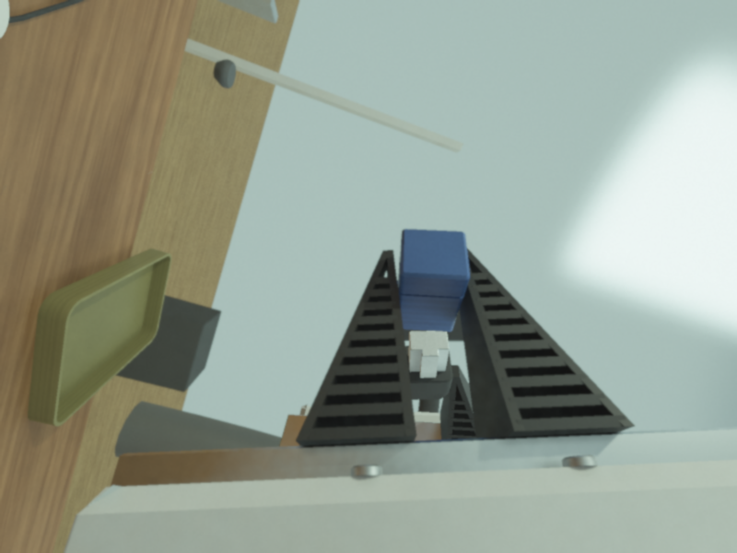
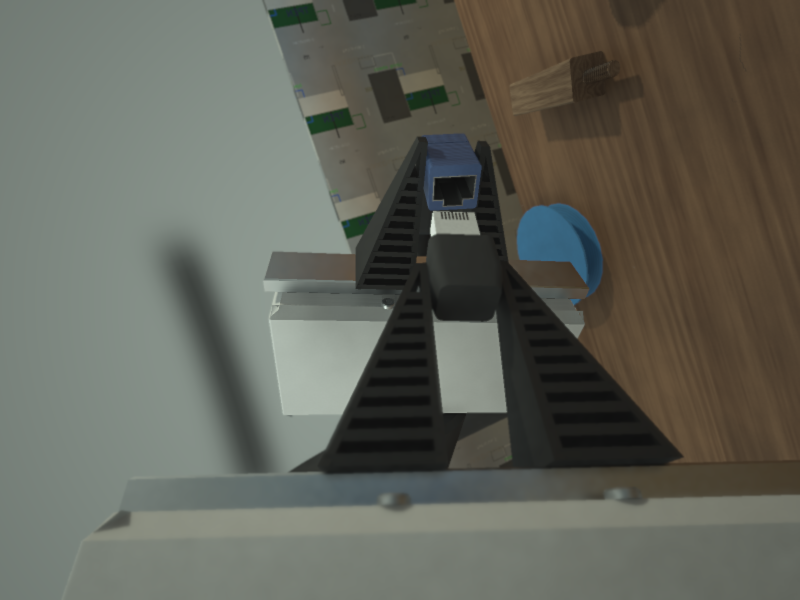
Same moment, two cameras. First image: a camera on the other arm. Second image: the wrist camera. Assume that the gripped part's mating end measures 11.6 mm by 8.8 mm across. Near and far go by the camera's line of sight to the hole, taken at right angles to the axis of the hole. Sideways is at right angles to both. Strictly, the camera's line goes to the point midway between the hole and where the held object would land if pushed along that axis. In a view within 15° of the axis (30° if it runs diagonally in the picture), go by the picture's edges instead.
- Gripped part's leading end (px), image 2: [451, 221]

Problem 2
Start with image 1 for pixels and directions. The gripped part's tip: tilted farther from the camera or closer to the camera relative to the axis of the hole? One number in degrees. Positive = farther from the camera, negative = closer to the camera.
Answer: 1

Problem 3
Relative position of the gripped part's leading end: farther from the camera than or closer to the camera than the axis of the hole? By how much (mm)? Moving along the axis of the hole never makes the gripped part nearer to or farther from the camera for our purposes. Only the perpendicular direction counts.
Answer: Closer, 2 mm
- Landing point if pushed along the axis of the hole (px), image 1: [434, 316]
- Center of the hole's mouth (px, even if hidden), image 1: [423, 307]
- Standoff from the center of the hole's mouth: 14 mm
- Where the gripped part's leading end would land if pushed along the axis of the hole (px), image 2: [444, 196]
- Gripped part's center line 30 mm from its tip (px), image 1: [424, 381]
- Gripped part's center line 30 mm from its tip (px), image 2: [466, 295]
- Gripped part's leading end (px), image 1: [428, 339]
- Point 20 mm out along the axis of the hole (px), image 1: [417, 340]

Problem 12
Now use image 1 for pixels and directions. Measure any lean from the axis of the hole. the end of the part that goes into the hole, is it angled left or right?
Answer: left

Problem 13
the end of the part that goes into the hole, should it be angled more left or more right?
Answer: right
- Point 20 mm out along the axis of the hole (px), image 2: [467, 224]
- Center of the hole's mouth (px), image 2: [454, 188]
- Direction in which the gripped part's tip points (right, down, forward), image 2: [-0.02, -0.71, 0.70]

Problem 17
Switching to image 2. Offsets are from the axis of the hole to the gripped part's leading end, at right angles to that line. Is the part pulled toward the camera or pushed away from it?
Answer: pushed

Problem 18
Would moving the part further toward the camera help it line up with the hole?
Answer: Yes
